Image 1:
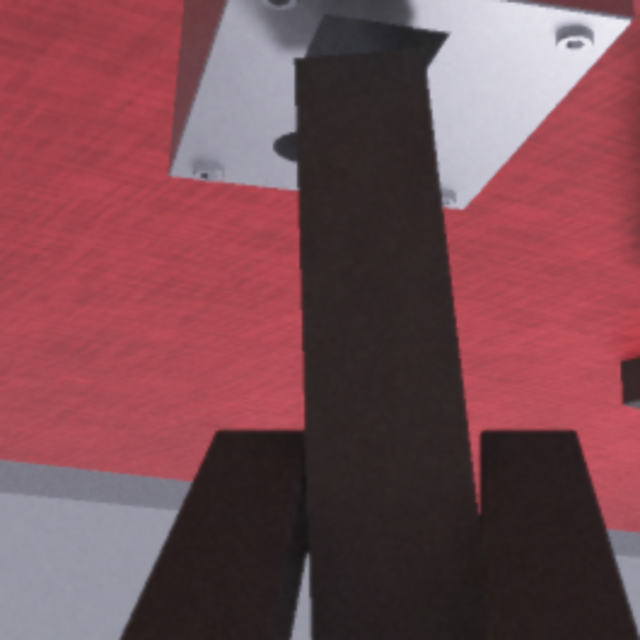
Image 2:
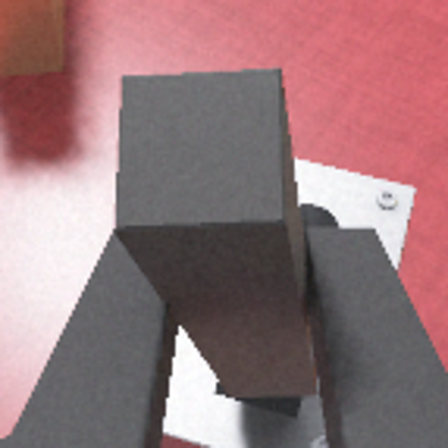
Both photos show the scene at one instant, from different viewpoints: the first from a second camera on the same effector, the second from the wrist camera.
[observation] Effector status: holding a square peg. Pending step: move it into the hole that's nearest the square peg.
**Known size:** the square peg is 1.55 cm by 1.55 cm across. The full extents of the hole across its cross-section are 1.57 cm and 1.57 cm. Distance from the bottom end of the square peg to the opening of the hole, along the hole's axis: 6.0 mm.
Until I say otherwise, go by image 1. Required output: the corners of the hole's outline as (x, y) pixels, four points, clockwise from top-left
(324, 13), (451, 32), (415, 87), (297, 70)
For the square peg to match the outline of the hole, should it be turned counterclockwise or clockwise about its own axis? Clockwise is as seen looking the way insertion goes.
clockwise
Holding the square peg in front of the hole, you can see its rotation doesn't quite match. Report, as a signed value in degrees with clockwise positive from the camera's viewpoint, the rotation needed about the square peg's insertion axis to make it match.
+17 degrees
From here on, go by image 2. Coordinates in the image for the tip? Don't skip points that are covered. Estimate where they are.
(272, 352)
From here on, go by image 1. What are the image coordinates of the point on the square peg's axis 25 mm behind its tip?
(375, 260)
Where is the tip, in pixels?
(362, 94)
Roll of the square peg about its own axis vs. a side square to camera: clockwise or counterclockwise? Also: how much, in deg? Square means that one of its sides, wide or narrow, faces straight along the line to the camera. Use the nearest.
0°
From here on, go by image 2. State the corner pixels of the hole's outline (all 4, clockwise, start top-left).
(238, 318), (318, 340), (296, 418), (213, 393)
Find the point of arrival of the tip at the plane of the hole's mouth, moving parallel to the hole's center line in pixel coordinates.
(272, 367)
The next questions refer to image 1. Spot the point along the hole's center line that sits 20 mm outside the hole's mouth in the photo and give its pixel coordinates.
(368, 201)
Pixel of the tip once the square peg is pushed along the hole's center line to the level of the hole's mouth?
(364, 51)
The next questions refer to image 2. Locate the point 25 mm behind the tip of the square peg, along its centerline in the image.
(262, 322)
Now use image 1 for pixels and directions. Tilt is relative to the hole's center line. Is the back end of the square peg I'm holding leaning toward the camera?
Yes.
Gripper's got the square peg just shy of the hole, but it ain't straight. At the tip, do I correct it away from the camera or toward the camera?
Toward
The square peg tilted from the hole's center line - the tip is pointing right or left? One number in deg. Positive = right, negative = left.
-4
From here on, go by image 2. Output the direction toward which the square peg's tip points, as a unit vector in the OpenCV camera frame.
[0.09, 0.46, 0.88]
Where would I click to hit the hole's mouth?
(266, 366)
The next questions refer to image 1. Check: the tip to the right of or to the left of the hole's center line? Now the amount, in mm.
1.0 mm left
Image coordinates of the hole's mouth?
(372, 52)
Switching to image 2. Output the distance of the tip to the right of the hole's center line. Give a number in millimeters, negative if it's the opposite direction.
1.0
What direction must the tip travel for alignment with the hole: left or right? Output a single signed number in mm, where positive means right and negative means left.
-1.0
